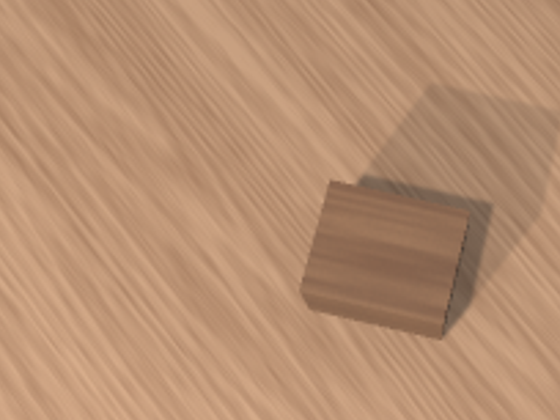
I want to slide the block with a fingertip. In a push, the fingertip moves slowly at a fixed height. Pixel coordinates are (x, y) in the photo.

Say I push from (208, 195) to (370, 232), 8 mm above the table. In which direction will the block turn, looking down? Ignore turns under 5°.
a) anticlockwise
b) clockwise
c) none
b
